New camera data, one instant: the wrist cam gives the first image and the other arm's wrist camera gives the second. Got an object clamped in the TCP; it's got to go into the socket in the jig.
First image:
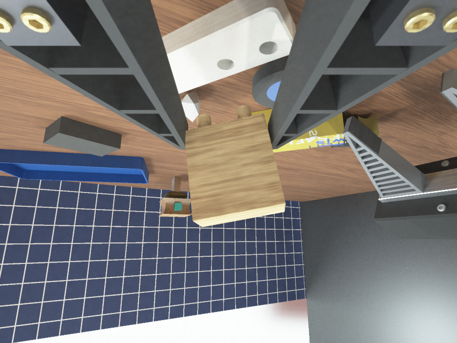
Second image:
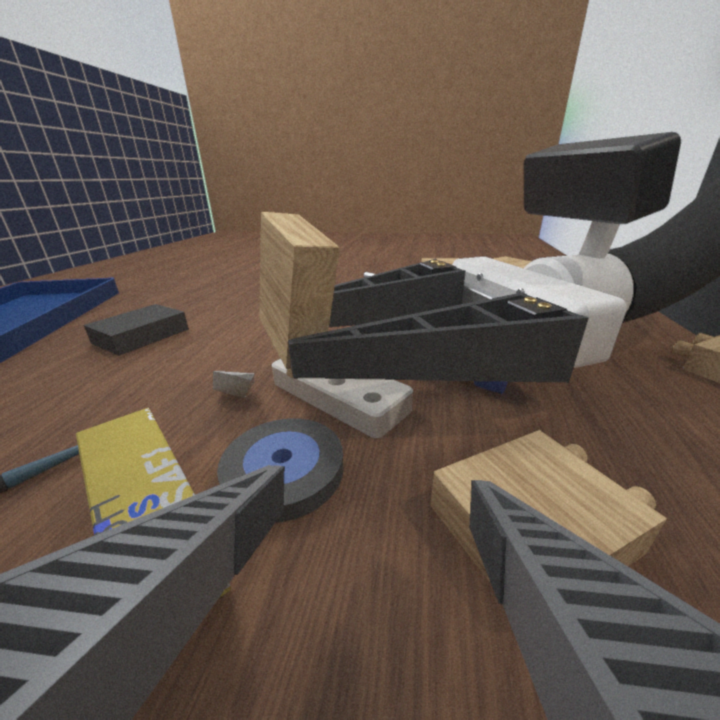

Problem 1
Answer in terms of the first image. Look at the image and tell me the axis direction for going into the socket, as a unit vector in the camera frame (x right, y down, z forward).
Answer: [0.00, -0.97, 0.24]
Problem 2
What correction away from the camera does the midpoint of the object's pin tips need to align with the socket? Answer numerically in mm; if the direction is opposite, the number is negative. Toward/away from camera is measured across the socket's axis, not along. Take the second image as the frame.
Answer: -6.6
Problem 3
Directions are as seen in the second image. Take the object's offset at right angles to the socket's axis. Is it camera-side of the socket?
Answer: No.
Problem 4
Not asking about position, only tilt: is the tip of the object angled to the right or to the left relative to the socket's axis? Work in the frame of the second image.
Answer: Left
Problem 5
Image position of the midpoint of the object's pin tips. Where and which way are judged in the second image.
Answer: [287, 359]
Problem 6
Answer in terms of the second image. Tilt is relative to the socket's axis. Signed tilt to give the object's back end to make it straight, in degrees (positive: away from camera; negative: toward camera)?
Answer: +7°
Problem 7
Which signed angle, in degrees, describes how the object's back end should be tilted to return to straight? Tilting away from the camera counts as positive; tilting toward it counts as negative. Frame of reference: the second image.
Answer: +7°
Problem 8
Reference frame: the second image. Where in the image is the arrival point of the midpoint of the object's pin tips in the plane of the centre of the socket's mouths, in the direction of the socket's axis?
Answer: [291, 387]
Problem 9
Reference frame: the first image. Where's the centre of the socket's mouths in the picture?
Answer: [246, 56]
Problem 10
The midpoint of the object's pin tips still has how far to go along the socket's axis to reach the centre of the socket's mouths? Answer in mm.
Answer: 16.4 mm
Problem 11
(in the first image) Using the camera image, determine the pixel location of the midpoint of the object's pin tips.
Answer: [223, 113]
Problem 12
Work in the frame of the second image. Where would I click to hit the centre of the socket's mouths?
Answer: [353, 388]
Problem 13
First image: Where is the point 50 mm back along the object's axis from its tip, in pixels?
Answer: [236, 190]
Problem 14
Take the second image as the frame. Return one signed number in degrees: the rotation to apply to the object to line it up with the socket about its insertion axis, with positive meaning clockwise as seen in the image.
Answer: -22
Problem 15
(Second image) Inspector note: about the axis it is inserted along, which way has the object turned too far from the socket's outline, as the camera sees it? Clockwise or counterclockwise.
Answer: clockwise
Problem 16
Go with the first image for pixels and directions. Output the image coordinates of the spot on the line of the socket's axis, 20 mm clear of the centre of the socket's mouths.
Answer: [246, 91]
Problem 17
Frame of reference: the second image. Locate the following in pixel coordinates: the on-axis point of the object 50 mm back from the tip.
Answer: [294, 262]
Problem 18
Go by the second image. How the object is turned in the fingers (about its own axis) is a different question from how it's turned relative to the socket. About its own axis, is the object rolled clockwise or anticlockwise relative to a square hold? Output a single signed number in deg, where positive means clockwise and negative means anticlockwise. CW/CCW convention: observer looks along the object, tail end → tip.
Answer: -10
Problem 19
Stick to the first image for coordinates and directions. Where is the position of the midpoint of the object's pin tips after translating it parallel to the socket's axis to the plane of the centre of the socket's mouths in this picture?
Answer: [223, 89]
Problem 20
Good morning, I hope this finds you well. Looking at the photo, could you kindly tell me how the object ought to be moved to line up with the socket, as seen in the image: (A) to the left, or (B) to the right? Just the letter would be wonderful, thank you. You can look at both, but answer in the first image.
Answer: B
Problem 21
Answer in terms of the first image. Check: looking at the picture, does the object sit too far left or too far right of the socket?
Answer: Too far left
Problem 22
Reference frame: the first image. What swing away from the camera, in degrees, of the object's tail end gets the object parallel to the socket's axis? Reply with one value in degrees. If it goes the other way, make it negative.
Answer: +8
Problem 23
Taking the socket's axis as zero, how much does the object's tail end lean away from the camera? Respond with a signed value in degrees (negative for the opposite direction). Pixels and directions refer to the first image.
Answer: -8
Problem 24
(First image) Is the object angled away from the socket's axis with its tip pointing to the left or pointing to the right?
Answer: Left
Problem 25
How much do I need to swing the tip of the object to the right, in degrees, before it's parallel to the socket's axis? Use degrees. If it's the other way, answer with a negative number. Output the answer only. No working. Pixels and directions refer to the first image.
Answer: +9
